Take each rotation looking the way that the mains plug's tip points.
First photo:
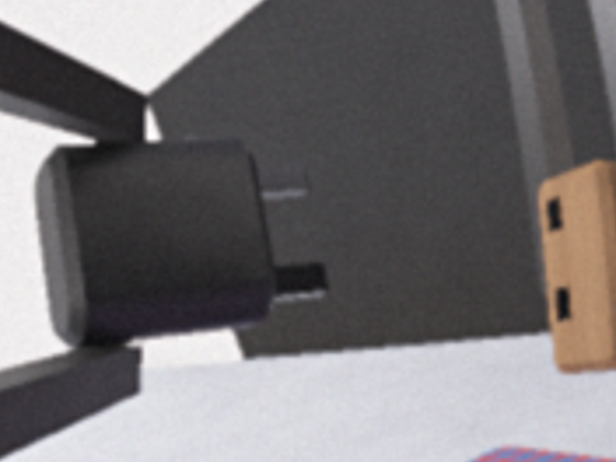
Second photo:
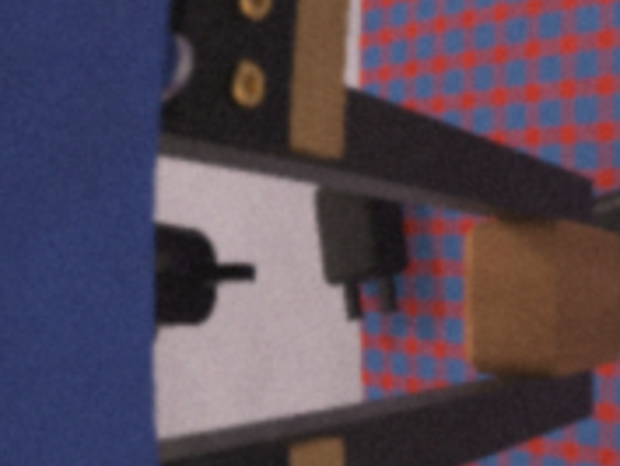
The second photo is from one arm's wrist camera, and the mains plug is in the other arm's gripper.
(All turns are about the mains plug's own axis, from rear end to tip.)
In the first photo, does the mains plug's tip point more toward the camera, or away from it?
away
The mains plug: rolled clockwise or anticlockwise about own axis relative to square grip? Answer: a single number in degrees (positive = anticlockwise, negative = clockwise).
15
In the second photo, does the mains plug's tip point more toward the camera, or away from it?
toward
